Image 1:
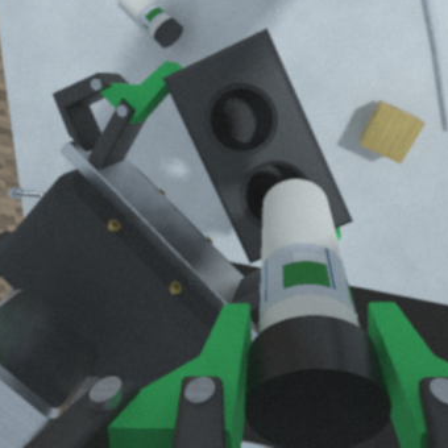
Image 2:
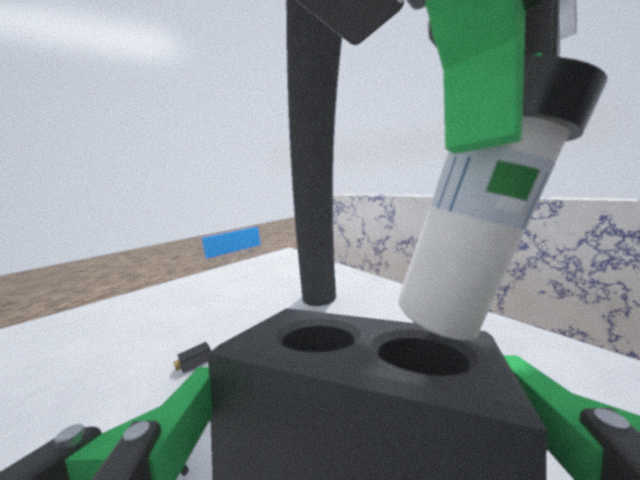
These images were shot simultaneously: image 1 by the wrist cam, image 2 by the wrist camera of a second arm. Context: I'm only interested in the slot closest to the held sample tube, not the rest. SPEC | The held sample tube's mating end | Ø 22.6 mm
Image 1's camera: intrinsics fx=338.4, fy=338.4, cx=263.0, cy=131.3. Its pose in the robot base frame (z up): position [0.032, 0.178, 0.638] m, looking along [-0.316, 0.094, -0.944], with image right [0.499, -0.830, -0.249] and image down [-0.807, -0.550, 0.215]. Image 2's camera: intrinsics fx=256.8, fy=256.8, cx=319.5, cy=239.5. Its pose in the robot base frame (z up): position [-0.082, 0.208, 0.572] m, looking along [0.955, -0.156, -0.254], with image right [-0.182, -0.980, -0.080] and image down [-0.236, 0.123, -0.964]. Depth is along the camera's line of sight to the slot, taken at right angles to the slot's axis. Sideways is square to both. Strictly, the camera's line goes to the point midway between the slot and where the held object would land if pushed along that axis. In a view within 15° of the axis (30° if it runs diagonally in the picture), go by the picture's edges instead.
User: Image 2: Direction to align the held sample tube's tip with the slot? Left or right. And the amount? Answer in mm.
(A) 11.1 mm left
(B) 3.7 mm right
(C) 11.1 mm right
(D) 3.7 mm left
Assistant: D
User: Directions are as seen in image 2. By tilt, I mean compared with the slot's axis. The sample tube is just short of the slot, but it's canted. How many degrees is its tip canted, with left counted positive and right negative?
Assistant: +18°
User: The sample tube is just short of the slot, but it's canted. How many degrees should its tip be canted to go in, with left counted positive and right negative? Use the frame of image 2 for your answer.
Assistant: -18°
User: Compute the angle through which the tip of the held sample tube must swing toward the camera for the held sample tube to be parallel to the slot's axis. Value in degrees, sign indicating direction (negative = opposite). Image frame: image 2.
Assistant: +7
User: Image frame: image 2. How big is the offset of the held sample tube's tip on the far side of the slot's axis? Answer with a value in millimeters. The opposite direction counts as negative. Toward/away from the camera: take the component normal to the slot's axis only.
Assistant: +6.0
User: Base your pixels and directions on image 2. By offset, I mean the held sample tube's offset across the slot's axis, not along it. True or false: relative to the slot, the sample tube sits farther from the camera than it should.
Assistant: True
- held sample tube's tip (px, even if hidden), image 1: (295,204)
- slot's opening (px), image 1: (275,196)
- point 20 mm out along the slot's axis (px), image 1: (274,214)
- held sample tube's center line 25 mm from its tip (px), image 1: (300,258)
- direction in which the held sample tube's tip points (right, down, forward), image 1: [0.02, -0.42, 0.91]
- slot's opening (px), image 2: (421,348)
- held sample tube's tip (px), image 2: (434,317)
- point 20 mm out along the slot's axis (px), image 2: (420,277)
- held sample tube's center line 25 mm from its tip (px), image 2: (466,237)
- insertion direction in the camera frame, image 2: [0.02, 1.00, 0.03]
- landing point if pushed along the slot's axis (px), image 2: (434,341)
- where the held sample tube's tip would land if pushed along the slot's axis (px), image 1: (294,199)
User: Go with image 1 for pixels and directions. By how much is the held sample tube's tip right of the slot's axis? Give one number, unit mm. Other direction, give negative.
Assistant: +7.0
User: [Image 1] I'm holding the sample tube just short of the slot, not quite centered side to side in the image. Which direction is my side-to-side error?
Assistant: Rightward.
